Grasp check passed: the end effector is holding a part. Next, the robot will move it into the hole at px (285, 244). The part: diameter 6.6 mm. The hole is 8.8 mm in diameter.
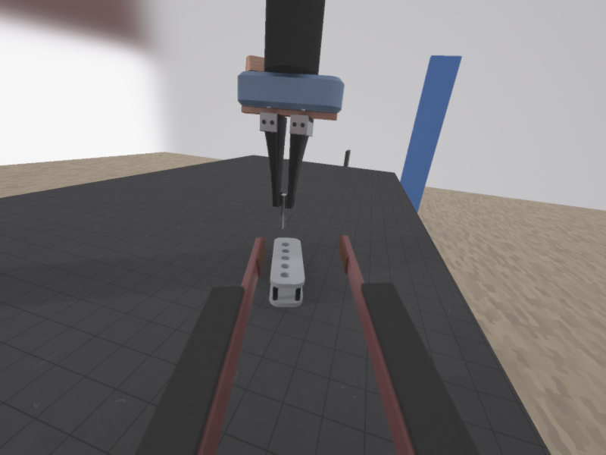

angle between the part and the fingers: 9°
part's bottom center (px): (282, 228)

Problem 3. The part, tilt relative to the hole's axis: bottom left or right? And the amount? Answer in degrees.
0°
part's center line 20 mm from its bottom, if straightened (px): (283, 213)
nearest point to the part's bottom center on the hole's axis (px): (286, 235)
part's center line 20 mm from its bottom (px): (283, 214)

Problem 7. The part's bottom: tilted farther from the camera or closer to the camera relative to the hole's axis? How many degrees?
6° farther
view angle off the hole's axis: 63°

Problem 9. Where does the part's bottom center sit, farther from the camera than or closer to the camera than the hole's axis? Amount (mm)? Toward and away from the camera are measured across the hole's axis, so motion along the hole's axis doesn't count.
Unclear from this view: somewhere between 14.0 mm farther and 25.0 mm farther. A closer look or another angle would help.
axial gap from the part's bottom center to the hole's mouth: 11.4 mm
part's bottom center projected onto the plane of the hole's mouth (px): (282, 237)
